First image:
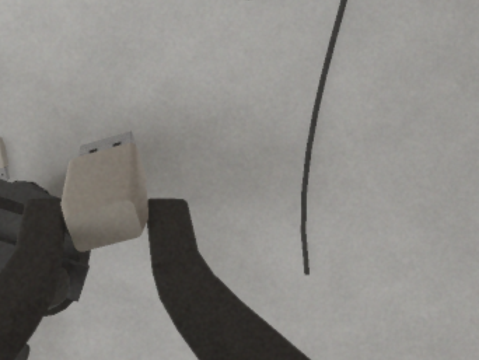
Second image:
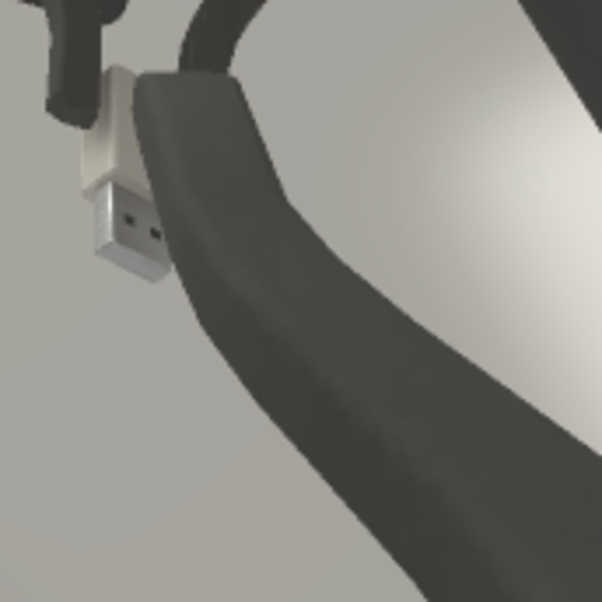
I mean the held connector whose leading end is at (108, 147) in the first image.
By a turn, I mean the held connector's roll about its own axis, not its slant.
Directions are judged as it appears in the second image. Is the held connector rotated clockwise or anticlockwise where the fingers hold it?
clockwise
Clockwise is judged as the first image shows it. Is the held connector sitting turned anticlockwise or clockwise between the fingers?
anticlockwise
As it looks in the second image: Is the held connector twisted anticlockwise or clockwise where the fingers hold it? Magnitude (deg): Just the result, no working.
clockwise, 17 deg
